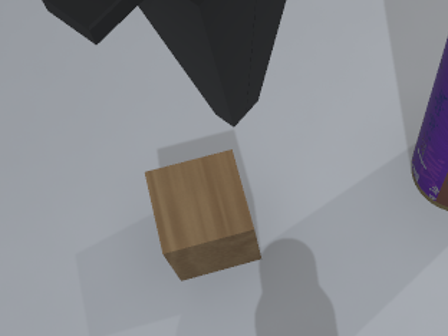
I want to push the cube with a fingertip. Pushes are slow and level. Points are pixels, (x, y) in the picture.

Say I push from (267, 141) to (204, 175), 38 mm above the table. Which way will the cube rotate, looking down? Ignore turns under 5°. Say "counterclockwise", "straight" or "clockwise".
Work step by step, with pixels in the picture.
In the picture, it goes mostly left.
The center of mass is at (205, 217). Projected to the push's height, it's at (200, 204).
The push's line passes above the center of mass.
Pushing left, above the center of mass, turns it counterclockwise.
Answer: counterclockwise
